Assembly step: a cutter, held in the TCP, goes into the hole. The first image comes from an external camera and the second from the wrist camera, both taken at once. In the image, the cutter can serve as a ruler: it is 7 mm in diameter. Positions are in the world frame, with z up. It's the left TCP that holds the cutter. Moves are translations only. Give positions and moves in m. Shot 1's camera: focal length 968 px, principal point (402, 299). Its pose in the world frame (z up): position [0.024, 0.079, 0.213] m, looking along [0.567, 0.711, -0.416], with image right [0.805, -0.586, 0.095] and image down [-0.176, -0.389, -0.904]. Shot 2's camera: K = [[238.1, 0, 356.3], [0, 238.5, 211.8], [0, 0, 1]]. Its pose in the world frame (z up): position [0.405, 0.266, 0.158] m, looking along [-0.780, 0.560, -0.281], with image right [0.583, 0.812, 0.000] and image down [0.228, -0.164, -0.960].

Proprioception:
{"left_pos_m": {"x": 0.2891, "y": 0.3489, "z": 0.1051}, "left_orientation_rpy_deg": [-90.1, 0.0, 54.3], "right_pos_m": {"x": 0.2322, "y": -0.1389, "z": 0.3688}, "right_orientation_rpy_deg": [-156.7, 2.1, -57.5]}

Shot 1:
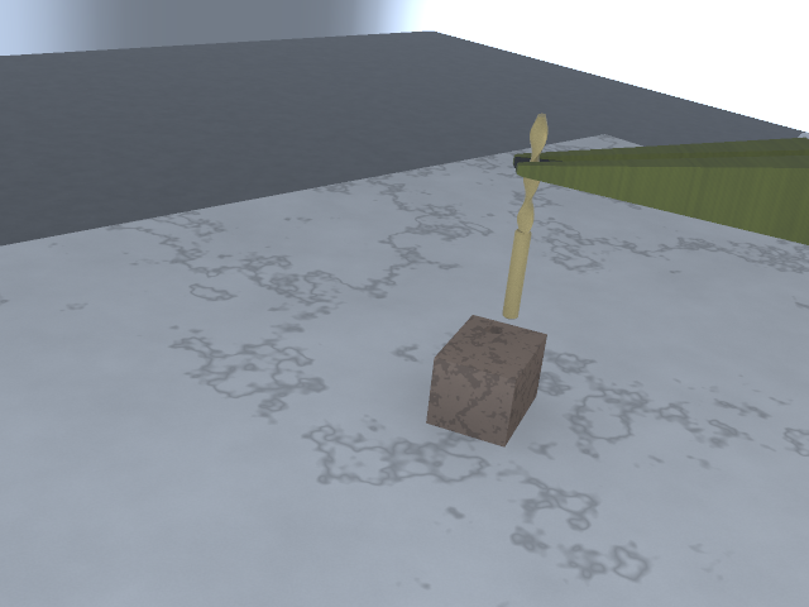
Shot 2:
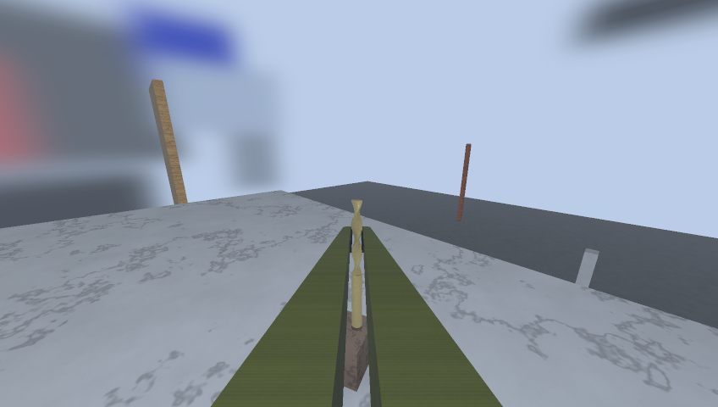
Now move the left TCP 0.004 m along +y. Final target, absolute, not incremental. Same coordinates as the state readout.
{"x": 0.2891, "y": 0.3529, "z": 0.1051}
